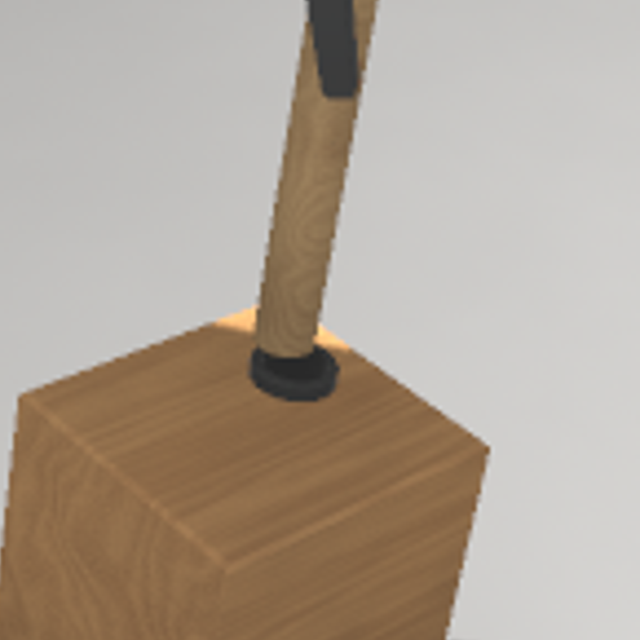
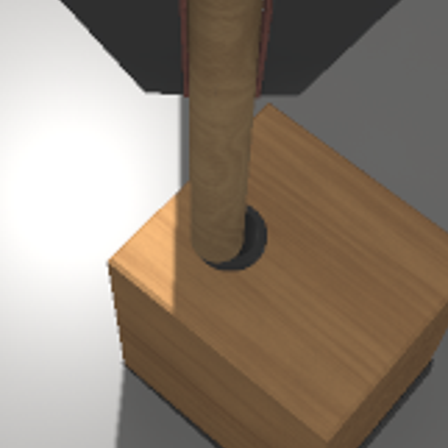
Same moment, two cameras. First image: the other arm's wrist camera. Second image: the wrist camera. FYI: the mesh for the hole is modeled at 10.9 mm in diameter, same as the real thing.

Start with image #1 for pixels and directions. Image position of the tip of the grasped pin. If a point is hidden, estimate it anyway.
[283, 339]

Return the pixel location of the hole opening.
[295, 361]

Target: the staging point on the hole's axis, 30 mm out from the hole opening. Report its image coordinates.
[324, 199]

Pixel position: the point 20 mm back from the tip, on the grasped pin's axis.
[302, 232]

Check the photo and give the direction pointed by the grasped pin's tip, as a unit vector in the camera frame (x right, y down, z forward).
[-0.15, 0.89, 0.42]

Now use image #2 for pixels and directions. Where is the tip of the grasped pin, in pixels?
[216, 238]

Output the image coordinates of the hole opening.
[230, 232]

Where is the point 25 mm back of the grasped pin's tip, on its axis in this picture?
[219, 173]

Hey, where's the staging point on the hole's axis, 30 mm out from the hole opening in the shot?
[235, 152]

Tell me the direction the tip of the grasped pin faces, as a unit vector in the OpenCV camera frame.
[-0.01, 0.44, 0.90]

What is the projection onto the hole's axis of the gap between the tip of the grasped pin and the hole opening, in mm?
2.0

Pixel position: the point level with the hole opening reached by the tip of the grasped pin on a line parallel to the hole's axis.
[216, 243]

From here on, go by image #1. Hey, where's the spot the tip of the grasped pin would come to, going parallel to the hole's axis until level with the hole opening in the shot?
[281, 349]

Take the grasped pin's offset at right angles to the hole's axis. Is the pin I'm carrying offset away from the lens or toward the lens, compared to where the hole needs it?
It's offset away from the lens.

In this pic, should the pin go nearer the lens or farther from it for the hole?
Nearer

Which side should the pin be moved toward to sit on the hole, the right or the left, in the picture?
right

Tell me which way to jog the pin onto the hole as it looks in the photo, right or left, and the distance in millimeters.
Right, 2.4 millimeters

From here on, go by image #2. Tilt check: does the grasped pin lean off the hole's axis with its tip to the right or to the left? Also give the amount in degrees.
0 degrees
